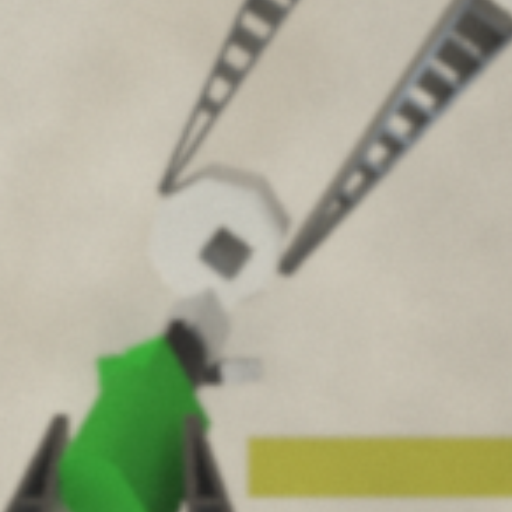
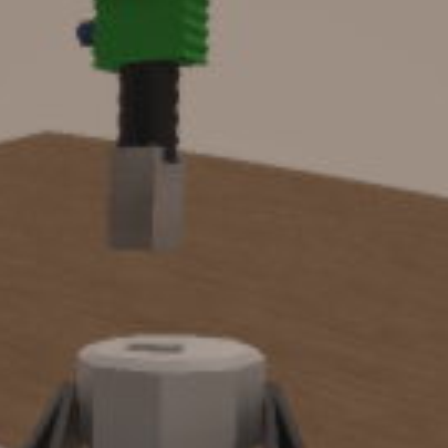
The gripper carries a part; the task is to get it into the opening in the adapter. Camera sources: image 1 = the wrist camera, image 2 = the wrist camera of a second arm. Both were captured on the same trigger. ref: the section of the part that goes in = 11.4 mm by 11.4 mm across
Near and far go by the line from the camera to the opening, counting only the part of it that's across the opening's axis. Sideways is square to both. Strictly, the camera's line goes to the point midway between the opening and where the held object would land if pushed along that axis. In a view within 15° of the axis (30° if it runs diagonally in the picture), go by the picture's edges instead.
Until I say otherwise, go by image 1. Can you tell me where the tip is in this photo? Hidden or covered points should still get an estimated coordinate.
x=203, y=313
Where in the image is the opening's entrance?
x=226, y=254
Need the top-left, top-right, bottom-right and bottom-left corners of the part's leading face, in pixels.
x=175, y=303, x=212, y=287, x=231, y=323, x=194, y=338
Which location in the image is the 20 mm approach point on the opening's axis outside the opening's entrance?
x=214, y=280
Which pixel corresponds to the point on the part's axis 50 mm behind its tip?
x=157, y=411
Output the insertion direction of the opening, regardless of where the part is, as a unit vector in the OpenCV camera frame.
[0.18, -0.45, 0.88]
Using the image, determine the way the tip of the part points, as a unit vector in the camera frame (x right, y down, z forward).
[0.21, -0.48, 0.85]
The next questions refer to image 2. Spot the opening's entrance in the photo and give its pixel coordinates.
x=153, y=347
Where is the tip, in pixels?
x=145, y=250
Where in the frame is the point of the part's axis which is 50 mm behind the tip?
x=150, y=17
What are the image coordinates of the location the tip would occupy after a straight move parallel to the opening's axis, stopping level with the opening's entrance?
x=144, y=339
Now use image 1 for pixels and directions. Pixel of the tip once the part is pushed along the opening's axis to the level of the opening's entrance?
x=214, y=287
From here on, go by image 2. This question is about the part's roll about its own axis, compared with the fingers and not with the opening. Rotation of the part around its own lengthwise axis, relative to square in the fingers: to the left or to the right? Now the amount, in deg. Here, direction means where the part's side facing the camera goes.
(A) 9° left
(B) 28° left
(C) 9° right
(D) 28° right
D
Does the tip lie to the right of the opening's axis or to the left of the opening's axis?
Left
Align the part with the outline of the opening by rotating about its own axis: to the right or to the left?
Right
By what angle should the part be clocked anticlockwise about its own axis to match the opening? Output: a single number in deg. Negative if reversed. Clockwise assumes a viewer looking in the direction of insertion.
27
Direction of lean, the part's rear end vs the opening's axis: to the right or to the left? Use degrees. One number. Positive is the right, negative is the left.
0
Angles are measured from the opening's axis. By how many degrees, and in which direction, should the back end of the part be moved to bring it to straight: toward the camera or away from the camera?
3°, toward the camera
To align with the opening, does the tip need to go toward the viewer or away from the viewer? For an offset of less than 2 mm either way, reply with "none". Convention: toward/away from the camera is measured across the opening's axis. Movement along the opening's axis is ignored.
Toward
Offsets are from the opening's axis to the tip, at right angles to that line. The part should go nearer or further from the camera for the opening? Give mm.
Nearer, 9.9 mm.
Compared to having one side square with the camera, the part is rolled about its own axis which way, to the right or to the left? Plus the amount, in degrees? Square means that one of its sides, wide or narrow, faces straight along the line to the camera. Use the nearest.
Unclear from this view: somewhere between 59° left and 30° left. I'd look again from closer, or from another side.
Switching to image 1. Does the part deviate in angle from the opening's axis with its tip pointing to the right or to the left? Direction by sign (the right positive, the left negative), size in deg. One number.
1
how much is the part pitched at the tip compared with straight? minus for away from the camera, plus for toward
+3°
